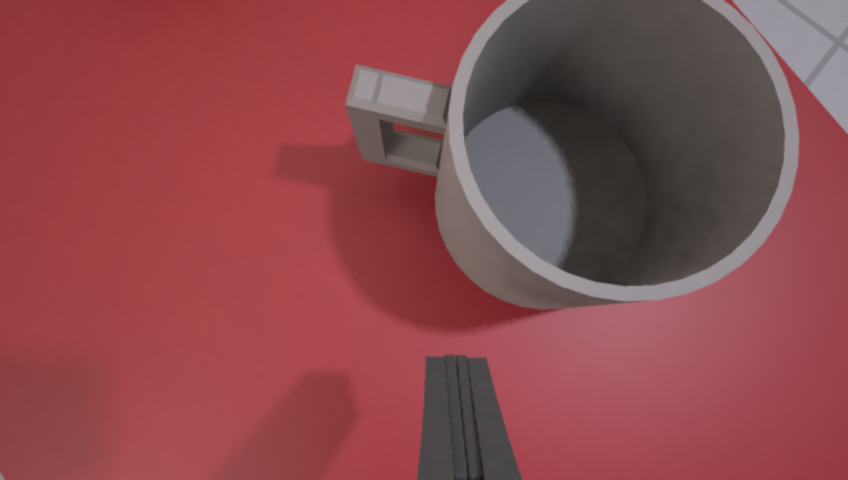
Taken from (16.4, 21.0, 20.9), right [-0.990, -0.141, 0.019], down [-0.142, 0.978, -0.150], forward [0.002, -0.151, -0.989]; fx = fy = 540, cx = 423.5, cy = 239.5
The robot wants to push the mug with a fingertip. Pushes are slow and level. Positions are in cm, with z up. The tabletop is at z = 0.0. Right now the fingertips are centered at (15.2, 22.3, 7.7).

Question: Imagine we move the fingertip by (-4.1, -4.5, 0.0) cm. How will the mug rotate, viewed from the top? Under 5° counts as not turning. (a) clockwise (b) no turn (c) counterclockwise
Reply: c

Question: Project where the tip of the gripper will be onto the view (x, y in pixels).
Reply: (640, 224)
